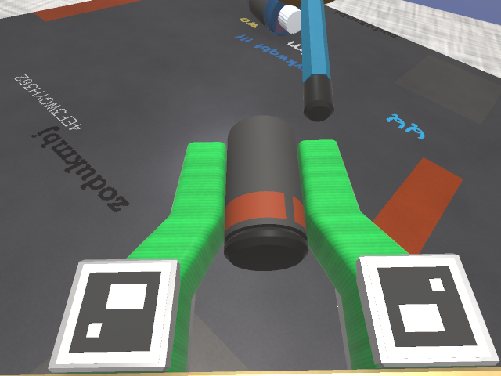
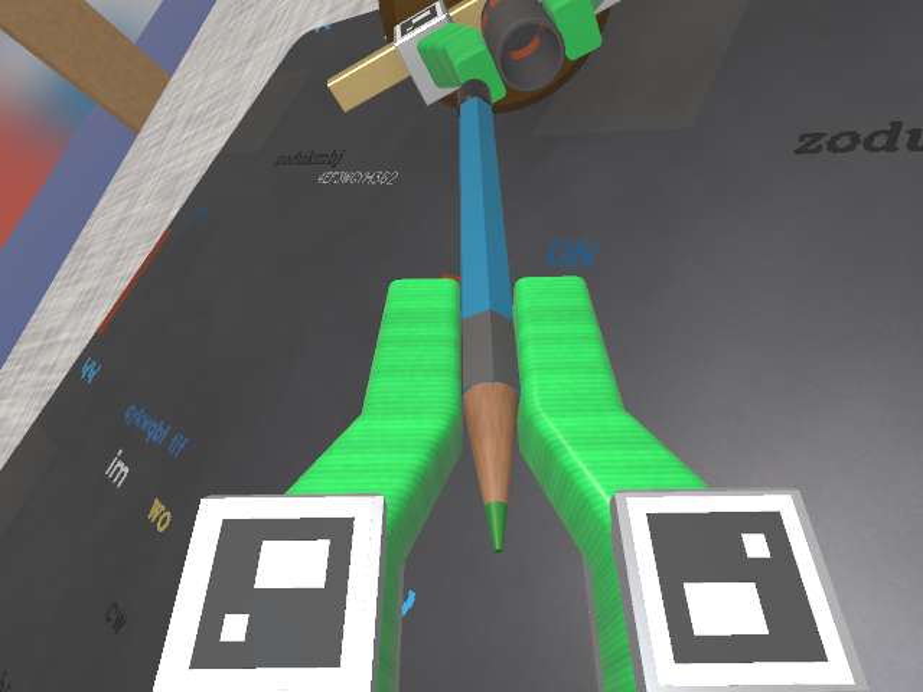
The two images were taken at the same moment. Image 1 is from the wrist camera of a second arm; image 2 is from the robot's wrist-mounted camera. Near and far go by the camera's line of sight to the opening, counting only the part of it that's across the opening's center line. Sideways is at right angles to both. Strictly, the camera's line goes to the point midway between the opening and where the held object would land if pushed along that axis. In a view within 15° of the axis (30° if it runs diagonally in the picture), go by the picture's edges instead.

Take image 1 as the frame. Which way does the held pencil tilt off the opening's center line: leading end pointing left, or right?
left

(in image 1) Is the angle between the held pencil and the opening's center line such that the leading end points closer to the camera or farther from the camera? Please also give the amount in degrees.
1° farther

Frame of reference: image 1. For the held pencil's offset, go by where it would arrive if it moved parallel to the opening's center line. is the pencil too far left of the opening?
no
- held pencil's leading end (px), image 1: (318, 113)
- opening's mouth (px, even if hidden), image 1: (261, 138)
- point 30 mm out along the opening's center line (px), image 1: (258, 64)
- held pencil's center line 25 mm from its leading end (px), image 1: (315, 53)
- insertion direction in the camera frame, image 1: [0.01, 0.84, -0.54]
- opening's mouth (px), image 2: (530, 56)
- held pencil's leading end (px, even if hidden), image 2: (474, 94)
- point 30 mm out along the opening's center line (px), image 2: (556, 106)
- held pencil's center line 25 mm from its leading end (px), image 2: (476, 141)
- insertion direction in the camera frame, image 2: [-0.09, -0.69, 0.72]
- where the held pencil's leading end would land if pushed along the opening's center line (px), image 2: (471, 83)
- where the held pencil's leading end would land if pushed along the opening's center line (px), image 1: (322, 134)
